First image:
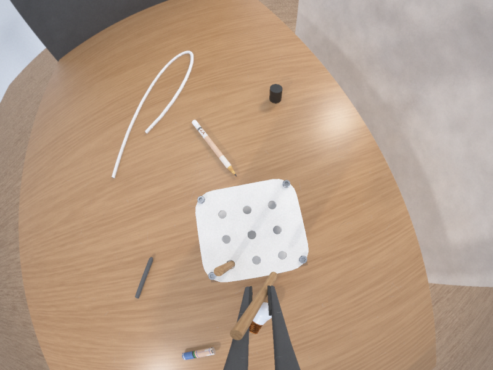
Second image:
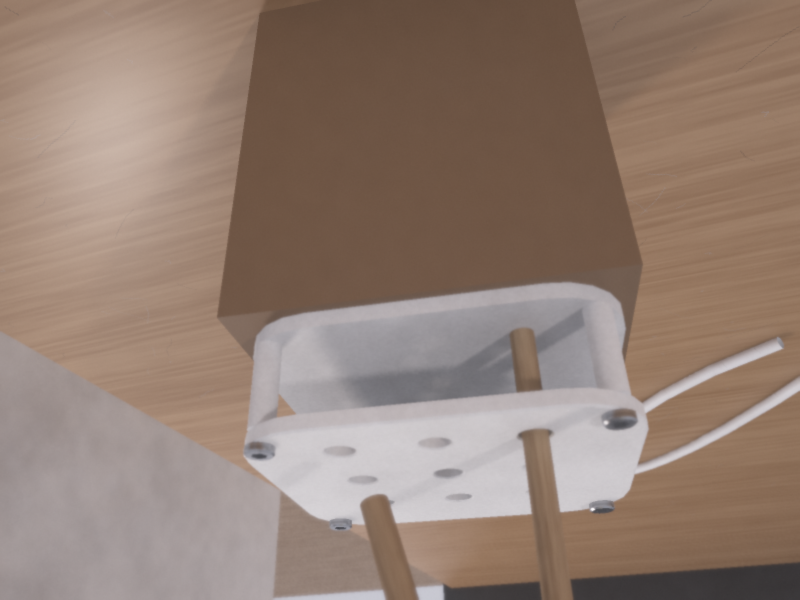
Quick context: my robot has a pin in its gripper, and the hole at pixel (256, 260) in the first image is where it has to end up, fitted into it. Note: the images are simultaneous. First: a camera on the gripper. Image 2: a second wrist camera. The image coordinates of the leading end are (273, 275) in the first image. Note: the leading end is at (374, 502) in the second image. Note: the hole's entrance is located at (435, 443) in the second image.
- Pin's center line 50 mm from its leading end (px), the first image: (246, 319)
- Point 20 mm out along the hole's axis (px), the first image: (256, 262)
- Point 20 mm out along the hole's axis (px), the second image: (441, 565)
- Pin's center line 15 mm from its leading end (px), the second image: (401, 597)
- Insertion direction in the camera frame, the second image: [-0.01, -0.85, 0.53]
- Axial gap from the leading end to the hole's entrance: 12.2 mm
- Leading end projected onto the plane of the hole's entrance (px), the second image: (373, 427)
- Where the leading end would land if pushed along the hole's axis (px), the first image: (272, 272)
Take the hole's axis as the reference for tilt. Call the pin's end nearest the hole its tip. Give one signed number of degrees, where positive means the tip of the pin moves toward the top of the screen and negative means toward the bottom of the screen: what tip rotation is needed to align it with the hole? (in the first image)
-13
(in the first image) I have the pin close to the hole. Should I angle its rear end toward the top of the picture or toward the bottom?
Top
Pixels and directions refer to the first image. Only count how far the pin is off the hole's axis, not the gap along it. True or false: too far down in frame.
True
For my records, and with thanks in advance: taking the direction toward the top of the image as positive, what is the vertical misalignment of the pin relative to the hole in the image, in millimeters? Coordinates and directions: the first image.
-8.4 mm
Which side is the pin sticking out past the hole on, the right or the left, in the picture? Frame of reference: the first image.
right
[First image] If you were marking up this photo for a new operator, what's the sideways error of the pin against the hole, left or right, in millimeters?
Right, 10.2 mm
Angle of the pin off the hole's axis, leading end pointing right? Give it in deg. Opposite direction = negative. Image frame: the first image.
15
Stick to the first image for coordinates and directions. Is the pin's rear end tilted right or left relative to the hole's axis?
Left
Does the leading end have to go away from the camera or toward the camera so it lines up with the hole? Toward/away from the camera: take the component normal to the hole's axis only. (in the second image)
Away
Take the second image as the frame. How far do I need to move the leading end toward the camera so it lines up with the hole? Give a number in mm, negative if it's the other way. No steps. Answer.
-8.4
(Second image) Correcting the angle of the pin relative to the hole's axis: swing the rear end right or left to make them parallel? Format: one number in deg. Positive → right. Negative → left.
-15
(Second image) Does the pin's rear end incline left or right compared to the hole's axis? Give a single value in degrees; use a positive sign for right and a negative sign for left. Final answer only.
15
